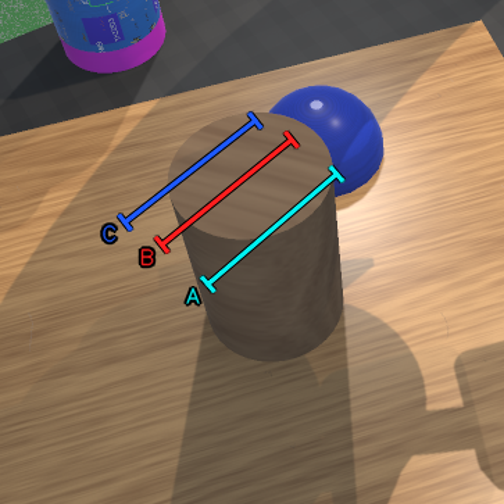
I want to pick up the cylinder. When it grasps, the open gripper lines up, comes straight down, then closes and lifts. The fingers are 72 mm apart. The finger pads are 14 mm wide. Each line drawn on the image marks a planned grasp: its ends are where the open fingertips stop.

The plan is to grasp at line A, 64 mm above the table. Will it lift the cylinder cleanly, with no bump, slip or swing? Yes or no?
Yes
